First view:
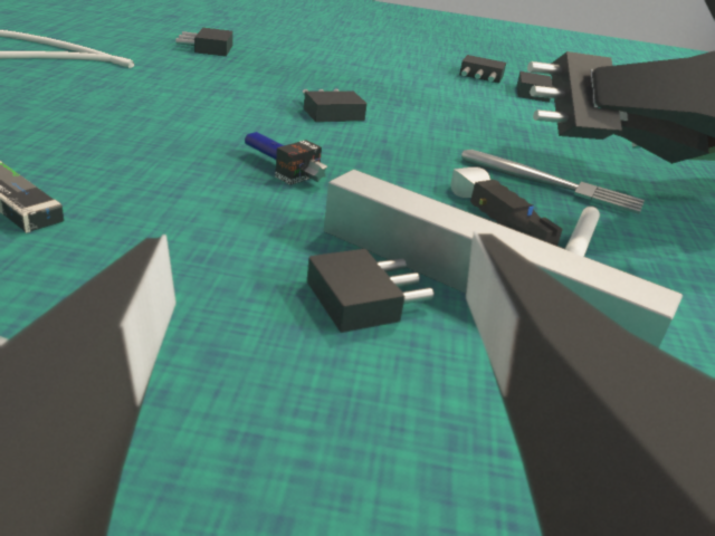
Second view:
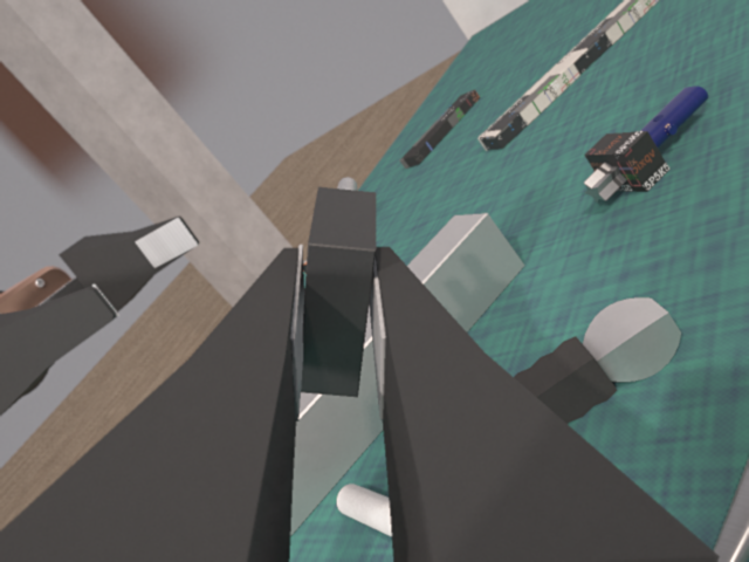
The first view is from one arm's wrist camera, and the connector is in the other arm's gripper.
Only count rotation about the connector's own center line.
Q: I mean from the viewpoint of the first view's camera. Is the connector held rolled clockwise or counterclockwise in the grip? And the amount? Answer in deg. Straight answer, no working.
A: Counterclockwise, 5 deg
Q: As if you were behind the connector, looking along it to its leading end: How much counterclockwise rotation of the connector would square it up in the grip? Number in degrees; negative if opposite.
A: 5
